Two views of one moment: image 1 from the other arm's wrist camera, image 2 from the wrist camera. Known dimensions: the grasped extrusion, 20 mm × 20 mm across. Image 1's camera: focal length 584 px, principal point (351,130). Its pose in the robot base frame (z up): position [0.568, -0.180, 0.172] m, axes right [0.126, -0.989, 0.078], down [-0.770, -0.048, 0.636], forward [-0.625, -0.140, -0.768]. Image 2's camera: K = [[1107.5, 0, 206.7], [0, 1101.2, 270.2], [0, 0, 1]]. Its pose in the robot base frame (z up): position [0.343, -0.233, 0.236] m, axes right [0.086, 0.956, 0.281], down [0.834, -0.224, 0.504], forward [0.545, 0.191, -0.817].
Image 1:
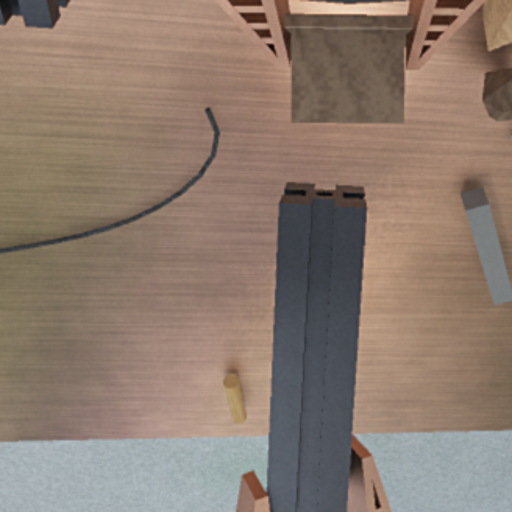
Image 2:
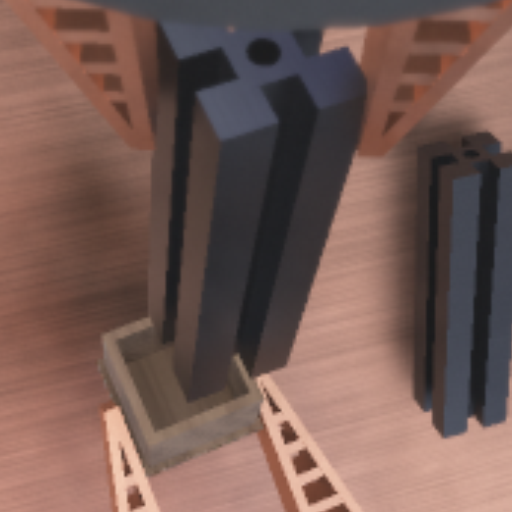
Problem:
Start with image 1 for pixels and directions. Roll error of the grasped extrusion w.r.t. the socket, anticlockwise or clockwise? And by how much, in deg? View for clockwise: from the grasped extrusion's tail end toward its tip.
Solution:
clockwise, 0.9 degrees

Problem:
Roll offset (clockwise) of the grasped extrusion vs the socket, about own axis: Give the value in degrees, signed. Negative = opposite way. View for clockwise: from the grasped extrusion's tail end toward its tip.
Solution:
0.9

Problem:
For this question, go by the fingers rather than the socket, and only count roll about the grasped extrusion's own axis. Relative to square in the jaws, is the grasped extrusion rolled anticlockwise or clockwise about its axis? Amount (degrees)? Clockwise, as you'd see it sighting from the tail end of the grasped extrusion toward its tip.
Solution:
anticlockwise, 26.3 degrees

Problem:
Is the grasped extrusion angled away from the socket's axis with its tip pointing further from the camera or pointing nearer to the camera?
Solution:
nearer

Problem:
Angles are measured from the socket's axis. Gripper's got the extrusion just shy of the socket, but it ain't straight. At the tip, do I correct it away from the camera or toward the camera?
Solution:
Away

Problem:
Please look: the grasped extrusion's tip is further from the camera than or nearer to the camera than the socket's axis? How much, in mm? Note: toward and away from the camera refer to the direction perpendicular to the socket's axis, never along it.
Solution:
nearer, 2 mm

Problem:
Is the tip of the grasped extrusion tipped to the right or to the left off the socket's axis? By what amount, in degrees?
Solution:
right, 2.7 degrees

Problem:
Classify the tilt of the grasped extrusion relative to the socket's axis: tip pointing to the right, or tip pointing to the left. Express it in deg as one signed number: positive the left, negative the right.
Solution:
-2.7

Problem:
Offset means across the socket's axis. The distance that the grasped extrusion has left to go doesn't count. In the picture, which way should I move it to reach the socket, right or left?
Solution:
right
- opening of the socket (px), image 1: (347,121)
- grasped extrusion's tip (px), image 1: (324,194)
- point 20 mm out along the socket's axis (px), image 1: (346,201)
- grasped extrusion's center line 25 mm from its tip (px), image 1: (319,291)
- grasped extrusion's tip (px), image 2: (216,338)
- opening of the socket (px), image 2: (182,366)
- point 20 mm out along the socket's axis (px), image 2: (186,336)
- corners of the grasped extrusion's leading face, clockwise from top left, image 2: (147,312), (243,278), (286,366), (188,403)
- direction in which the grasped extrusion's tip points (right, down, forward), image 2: [-0.06, 0.46, 0.88]
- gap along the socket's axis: 18 mm
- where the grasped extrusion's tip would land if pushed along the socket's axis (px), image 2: (211,365)
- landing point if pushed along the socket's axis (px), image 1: (325,121)
